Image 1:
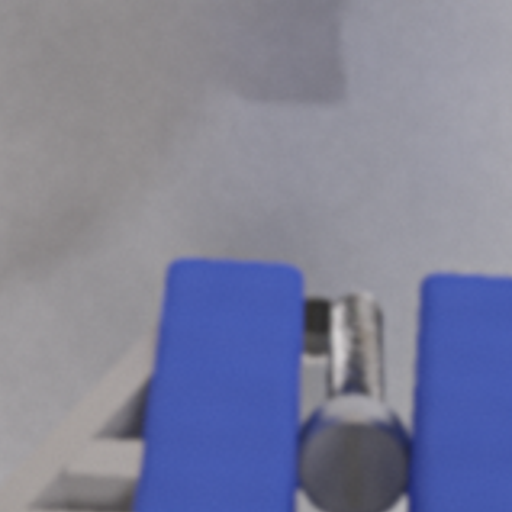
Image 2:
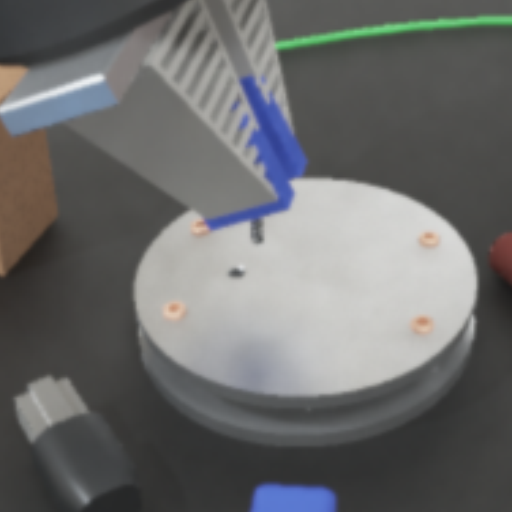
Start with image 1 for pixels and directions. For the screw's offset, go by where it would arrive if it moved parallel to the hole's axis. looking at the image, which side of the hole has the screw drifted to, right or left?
right
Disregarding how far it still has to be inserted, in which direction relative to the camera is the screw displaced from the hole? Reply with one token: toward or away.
toward
